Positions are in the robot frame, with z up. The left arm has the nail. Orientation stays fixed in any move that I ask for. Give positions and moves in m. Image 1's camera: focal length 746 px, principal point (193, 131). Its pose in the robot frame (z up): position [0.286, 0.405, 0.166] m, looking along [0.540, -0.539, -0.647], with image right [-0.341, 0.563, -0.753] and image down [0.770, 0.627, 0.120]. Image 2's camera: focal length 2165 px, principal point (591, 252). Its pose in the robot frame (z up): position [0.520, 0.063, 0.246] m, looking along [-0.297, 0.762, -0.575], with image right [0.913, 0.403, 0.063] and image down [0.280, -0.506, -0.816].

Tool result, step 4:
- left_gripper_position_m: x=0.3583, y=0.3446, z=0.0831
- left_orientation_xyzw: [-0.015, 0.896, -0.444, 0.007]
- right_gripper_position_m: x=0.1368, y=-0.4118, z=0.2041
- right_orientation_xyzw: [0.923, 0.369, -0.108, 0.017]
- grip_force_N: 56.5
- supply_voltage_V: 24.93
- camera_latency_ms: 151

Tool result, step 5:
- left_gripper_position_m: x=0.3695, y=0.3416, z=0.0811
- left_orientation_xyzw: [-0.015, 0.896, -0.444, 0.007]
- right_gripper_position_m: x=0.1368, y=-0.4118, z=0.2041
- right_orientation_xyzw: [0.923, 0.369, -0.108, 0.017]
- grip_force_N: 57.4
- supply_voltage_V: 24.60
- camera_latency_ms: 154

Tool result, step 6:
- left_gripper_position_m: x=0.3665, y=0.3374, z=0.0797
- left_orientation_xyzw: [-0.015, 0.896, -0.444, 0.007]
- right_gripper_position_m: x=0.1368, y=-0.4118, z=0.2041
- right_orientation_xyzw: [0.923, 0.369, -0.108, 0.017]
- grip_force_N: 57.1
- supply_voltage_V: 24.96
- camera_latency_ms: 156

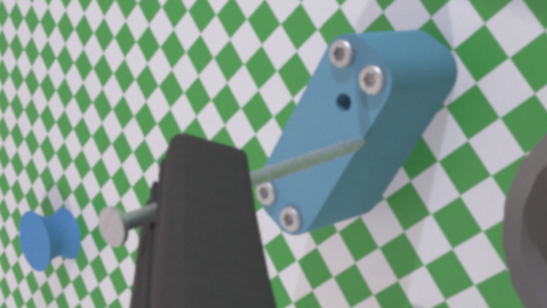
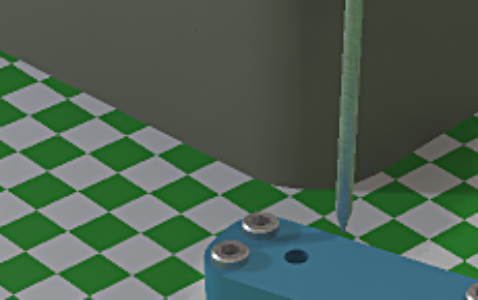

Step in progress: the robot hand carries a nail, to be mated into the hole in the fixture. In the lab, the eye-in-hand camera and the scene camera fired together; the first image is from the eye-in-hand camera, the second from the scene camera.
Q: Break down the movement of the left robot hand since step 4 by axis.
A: x=0.0082, y=-0.0072, z=-0.0034

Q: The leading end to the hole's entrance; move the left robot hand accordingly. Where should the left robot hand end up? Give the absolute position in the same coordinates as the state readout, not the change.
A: x=0.3630, y=0.3275, z=0.0795
